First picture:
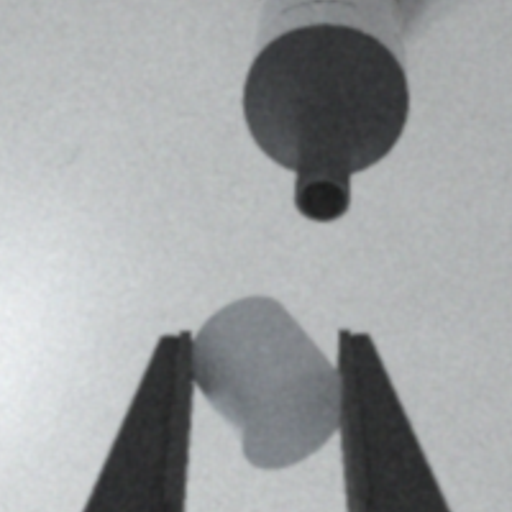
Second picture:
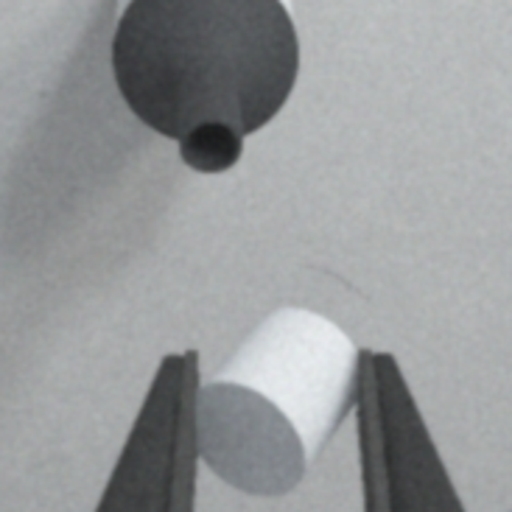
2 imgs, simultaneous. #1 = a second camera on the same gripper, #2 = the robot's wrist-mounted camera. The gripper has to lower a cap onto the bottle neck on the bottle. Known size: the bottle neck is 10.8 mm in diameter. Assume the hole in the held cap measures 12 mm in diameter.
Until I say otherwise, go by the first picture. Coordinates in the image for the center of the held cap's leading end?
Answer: [238, 342]
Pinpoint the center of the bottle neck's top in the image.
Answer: [322, 199]
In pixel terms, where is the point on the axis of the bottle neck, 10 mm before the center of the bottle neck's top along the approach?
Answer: [321, 232]
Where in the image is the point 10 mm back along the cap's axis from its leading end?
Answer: [271, 386]
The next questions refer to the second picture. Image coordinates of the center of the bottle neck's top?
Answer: [211, 146]
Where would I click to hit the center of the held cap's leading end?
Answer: [307, 361]
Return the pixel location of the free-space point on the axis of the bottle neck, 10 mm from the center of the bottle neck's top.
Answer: [212, 176]
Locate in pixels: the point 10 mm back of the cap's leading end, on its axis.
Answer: [272, 405]
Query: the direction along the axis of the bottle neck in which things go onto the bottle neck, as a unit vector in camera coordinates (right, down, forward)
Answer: [-0.10, -0.43, 0.90]
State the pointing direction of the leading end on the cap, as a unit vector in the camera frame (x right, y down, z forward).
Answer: [0.44, -0.37, 0.82]
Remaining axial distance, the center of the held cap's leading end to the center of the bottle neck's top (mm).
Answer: 47.7 mm
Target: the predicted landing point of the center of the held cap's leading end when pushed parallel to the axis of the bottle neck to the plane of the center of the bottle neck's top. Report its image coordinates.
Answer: [280, 183]
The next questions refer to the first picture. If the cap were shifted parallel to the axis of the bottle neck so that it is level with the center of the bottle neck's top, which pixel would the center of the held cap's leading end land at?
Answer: [261, 163]
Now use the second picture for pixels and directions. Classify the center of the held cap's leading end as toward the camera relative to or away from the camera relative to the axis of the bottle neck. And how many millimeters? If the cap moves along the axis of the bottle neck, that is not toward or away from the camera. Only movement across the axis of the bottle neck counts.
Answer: 8.6 mm away
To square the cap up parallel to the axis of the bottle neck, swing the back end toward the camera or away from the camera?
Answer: away
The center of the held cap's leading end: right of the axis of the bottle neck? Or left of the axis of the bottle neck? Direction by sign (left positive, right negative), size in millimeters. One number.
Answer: -10.8
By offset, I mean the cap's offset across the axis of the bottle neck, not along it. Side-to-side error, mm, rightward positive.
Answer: 10.8 mm
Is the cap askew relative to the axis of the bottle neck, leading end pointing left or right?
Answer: right
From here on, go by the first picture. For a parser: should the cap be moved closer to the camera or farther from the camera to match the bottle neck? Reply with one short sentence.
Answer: It should be moved farther from the camera.
